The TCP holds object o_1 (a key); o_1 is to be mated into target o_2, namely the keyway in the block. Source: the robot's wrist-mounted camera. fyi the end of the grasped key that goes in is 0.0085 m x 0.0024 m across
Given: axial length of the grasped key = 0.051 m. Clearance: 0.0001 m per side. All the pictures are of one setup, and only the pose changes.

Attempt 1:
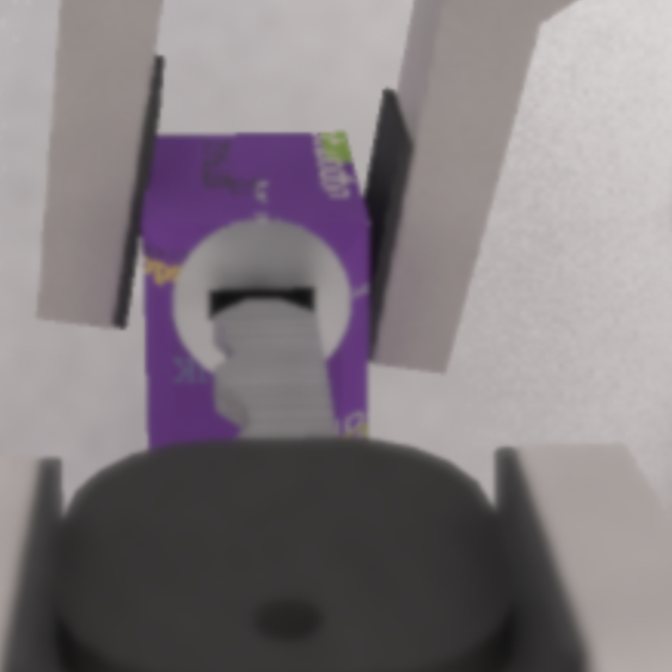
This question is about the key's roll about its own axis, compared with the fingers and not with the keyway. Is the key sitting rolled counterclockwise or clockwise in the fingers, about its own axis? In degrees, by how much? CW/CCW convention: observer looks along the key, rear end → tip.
0°
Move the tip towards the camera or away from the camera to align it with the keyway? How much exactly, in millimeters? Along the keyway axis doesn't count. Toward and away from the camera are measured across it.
0 mm
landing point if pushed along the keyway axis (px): (262, 303)

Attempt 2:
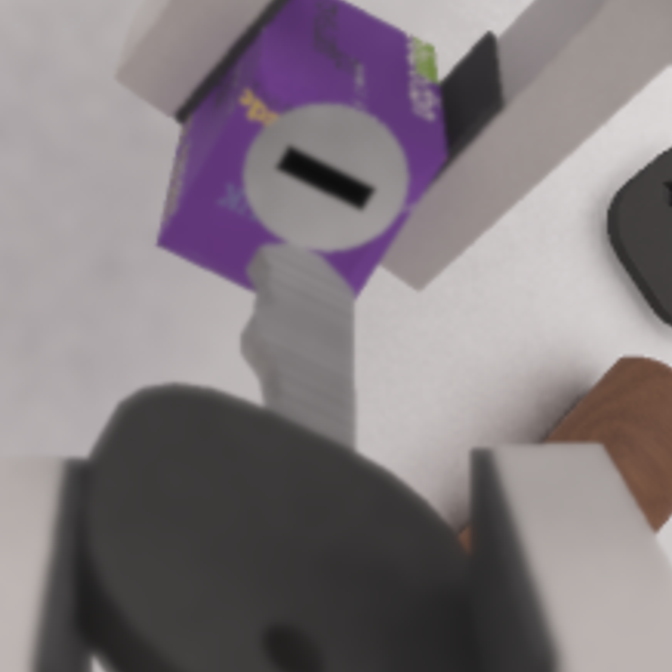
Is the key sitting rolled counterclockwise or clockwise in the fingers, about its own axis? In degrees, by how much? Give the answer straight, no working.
28° clockwise
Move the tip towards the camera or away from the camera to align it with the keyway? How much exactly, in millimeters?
1 mm away
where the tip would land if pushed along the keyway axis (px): (305, 170)

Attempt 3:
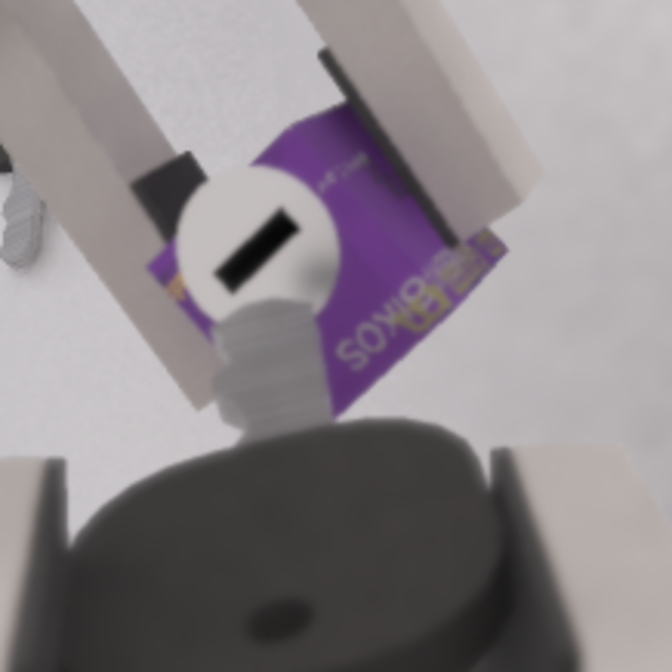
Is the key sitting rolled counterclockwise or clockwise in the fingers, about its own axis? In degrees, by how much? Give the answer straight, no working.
13° counterclockwise
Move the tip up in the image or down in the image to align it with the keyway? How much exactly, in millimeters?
4 mm up
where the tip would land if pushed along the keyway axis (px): (288, 295)

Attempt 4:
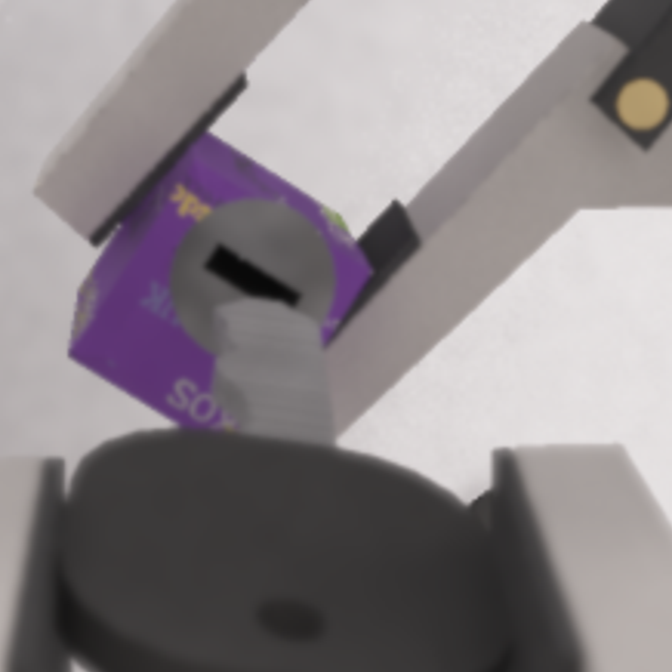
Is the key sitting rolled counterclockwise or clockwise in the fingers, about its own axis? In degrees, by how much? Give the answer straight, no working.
10° clockwise
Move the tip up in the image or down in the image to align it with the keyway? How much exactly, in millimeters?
0 mm
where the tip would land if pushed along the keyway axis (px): (253, 280)
